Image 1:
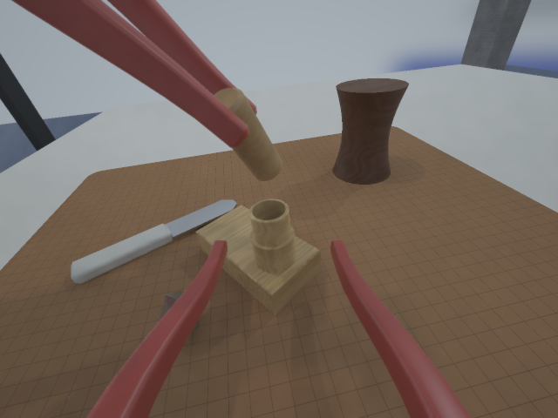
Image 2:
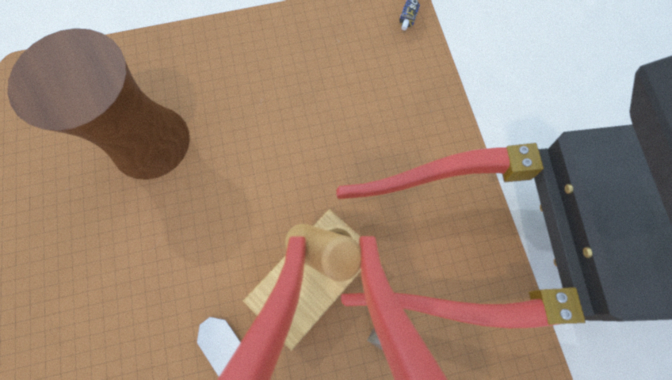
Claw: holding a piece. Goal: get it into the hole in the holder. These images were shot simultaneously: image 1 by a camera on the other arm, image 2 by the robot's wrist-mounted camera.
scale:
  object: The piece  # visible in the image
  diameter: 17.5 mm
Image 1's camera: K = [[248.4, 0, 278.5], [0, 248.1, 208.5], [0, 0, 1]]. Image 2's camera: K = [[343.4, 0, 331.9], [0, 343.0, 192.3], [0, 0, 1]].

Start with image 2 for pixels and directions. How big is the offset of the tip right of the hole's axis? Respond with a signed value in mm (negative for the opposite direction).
-19

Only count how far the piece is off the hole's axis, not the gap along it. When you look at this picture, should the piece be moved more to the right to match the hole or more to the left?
right

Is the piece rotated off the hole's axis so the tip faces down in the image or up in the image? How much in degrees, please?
14.9 degrees up

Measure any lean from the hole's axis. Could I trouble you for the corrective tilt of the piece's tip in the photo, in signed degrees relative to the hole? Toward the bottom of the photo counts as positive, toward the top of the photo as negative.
+14.9°

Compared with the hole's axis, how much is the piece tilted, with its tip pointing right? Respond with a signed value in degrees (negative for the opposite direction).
-25.4

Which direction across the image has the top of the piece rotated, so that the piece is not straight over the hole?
Right

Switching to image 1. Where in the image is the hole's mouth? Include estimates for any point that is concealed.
[268, 209]

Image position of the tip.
[268, 169]

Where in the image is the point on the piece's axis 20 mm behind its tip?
[253, 146]

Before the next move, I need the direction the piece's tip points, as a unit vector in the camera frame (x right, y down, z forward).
[0.35, 0.43, 0.83]

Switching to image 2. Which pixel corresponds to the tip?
[300, 240]

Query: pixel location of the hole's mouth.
[337, 244]

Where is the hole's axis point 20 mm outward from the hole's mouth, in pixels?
[337, 239]

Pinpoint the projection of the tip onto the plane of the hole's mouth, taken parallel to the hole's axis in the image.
[303, 243]

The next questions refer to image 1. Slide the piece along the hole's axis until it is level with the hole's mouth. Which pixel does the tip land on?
[271, 190]

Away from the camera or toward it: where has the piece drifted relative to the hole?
Away from it

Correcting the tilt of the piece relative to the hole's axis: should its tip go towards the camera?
Yes
